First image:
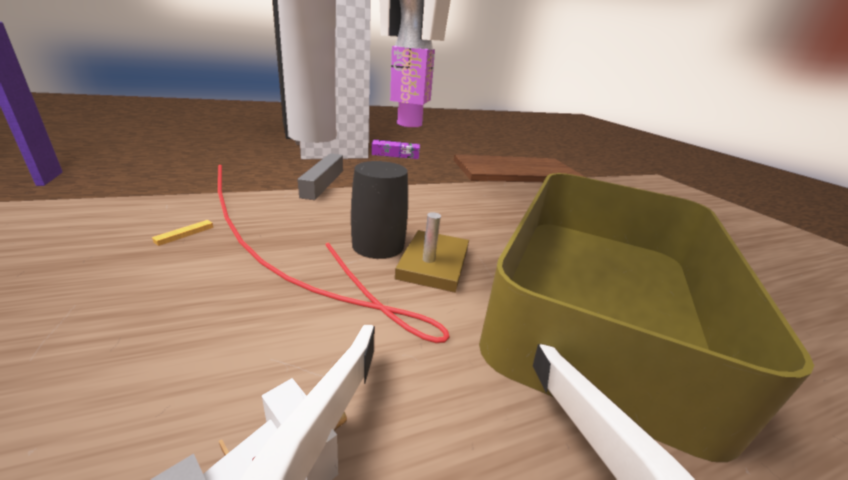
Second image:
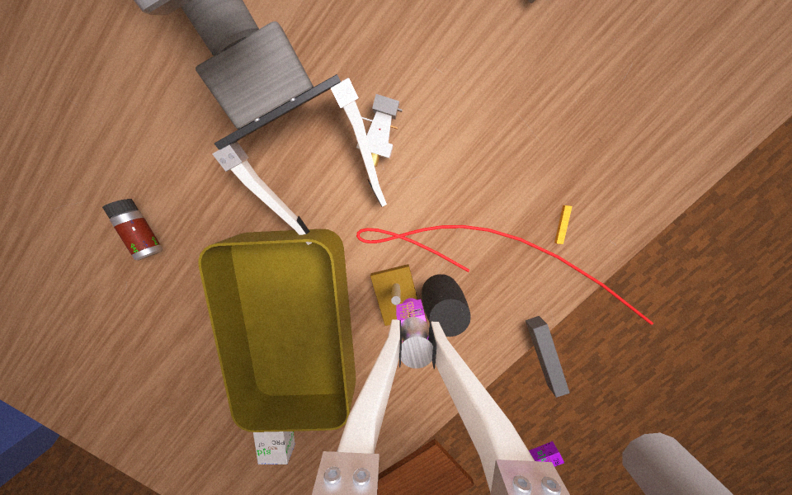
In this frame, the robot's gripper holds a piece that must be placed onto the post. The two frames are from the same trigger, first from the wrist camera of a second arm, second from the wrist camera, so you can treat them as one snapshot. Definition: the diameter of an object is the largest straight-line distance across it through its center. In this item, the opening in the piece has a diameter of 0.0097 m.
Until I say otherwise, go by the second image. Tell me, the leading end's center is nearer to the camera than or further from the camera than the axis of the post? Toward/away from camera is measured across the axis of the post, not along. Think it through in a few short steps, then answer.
The second image: leading end at (410, 306), post at (395, 300)
The first image: leading end at (409, 124), post at (434, 215)
Let g be the gap along the axis, d the offset away from the second image's camera, and s the offset to the right in the second image
s ≈ 12.7 mm
In the second image it looks 4.3 mm out along the axis: 0.41 g + 0.91 d - 0.05 s = 4.3
In the first image it looks 49.7 mm out along the axis: 0.91 g + 0.39 d + 0.15 s = 49.7
Solving: g = 62.2 mm, d = -22.6 mm
Answer: Nearer
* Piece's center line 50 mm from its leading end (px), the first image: (415, 22)
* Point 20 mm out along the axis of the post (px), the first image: (437, 188)
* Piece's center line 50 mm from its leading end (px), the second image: (415, 340)
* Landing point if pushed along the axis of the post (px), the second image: (407, 278)
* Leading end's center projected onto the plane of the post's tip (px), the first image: (402, 222)
